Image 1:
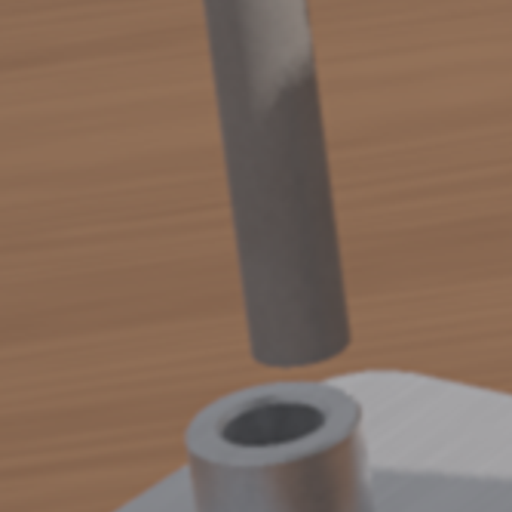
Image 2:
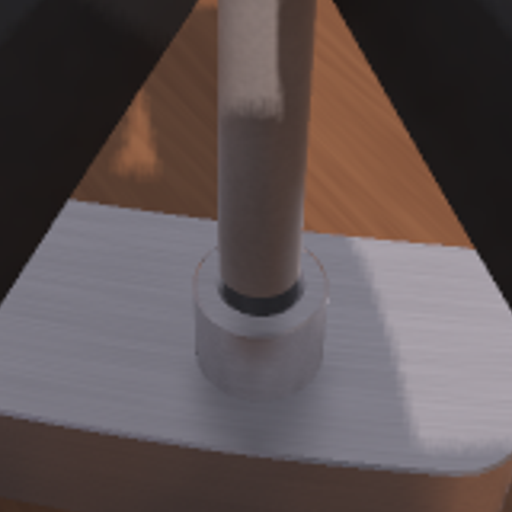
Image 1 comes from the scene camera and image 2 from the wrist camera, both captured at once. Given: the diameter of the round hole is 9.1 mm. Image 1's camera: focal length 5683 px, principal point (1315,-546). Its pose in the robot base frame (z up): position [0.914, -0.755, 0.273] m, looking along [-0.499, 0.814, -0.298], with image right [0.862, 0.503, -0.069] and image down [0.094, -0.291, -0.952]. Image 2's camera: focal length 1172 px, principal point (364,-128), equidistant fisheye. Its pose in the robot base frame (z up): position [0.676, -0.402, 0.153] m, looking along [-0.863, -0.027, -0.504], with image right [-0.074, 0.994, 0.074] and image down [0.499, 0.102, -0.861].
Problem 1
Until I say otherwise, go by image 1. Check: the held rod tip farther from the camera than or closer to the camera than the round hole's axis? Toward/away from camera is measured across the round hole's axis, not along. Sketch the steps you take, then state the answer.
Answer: Image 1: leading end at (301,344), round hole at (273,420)
Image 2: leading end at (259,266), round hole at (260,282)
Let g be the gap along the axis, d the offset away from image 1's camera, and s the offset to the right in image 1
s ≈ 3.3 mm
In image 1 it looks 6.1 mm out along the axis: 0.9 g + 0.43 d = 6.1
In image 2 it looks -0.2 mm across the axis (right is positive): 0.8 d + 0.59 s = -0.2
Solving: g = 8.1 mm, d = -2.7 mm
So: Closer
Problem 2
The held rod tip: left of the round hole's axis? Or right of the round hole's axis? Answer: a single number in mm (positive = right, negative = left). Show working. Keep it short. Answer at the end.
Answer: Leading end at (301,344), round hole at (273,420)
Gap along the axis ≈ 8.0 mm
Pushed straight in, it lands at (312,426)
Its miss has a component of 37.6 px right
Scale that way ≈ 11.43 px/mm
Offset = 37.6 / 11.43 = 3.3 mm
So: +3.3
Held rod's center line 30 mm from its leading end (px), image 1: (259,31)
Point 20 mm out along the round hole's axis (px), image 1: (245,214)
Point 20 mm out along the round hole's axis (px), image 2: (263,162)
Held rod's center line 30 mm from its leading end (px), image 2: (265,55)
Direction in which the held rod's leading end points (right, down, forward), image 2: [-0.07, 0.86, 0.50]
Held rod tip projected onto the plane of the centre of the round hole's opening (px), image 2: (258,310)
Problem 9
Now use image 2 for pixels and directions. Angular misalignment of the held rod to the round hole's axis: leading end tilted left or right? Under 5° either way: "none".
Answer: none
